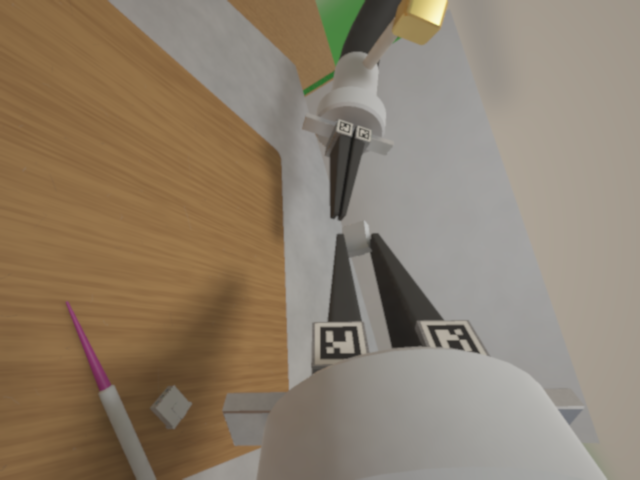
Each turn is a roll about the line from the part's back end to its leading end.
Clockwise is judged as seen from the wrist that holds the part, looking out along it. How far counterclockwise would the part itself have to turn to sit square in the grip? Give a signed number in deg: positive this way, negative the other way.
-31.2
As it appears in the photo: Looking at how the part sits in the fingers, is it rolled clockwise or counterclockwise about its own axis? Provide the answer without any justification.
counterclockwise
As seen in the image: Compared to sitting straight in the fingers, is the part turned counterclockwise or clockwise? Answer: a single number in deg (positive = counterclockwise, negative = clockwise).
31.2
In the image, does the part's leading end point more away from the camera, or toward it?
away
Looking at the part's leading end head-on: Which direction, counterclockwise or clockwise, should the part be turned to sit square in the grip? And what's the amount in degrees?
counterclockwise, 31.2 deg
